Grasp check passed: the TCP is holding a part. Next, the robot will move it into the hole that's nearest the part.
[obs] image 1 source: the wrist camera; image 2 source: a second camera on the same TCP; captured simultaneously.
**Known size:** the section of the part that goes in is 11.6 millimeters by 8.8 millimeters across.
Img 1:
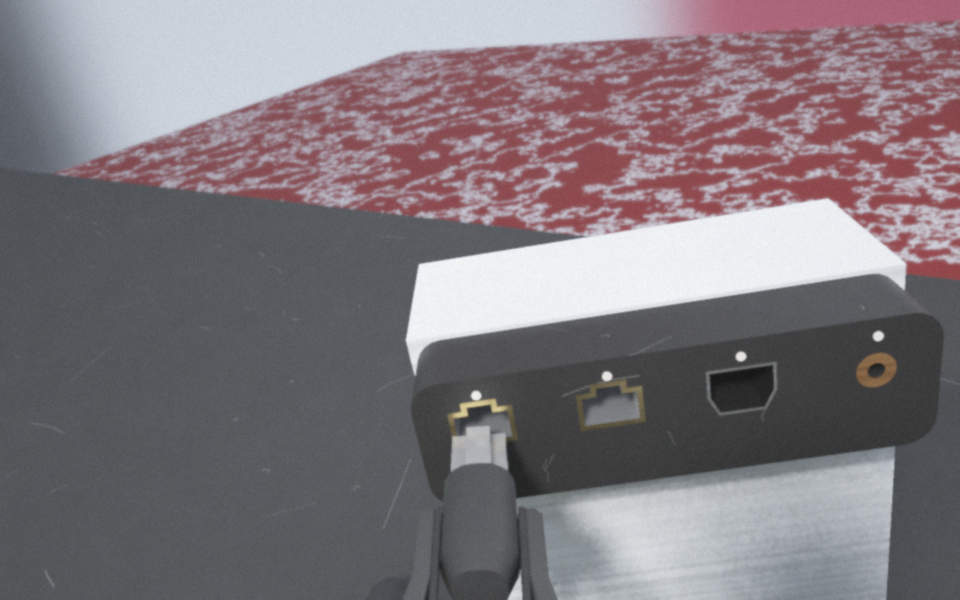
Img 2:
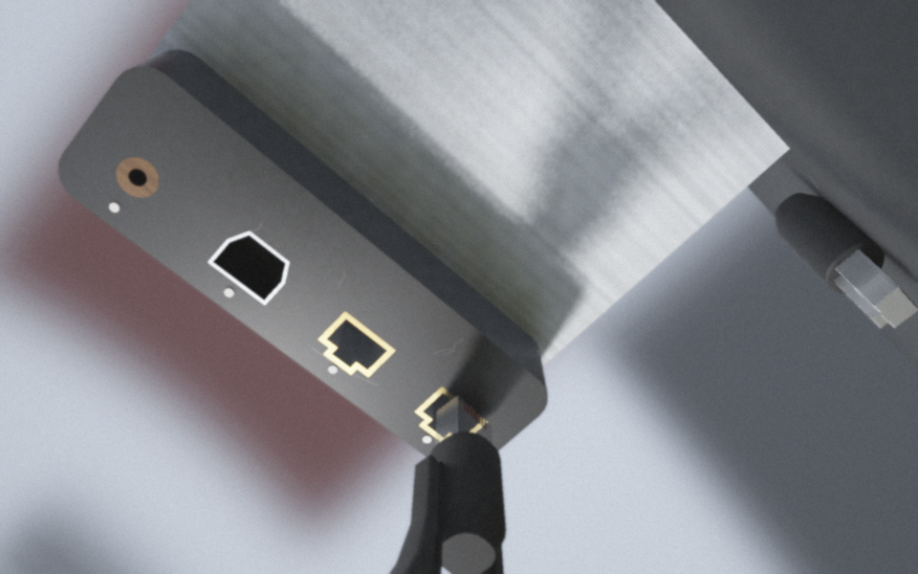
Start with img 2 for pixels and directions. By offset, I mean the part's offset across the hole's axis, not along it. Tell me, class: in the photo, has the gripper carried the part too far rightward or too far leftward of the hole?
It has carried it too far rightward.

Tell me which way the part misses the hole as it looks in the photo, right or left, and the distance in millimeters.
Right, 3.0 millimeters

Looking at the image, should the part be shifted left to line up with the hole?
Yes

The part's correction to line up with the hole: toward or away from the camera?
Away

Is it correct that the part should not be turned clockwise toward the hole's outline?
Yes

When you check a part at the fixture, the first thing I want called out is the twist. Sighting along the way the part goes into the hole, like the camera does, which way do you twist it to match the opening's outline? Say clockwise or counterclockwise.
counterclockwise

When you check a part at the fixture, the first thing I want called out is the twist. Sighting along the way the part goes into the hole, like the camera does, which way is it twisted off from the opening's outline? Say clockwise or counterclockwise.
clockwise
